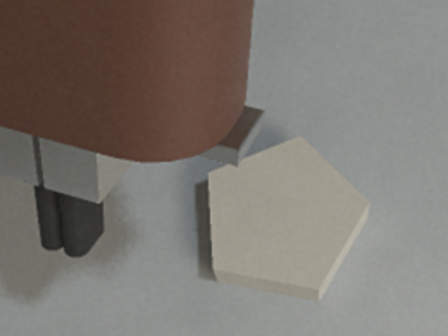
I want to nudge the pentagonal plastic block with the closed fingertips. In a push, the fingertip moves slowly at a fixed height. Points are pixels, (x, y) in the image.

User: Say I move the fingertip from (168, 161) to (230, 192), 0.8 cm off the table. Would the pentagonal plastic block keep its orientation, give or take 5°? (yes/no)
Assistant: yes
